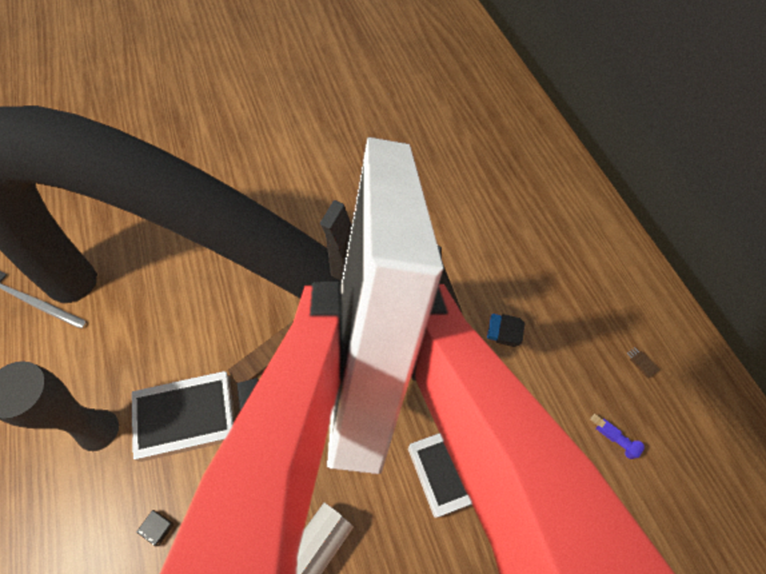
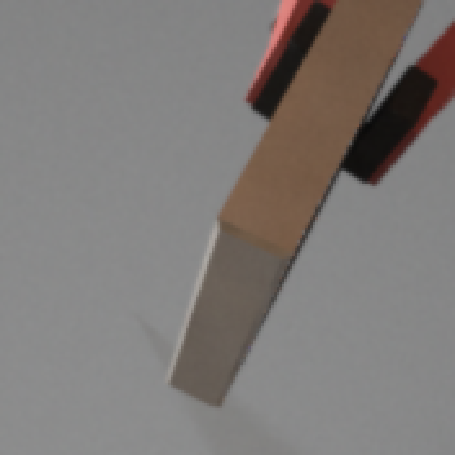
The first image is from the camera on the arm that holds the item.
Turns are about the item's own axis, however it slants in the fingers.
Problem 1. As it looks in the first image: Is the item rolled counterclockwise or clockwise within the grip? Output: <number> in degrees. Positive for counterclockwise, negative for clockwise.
-9
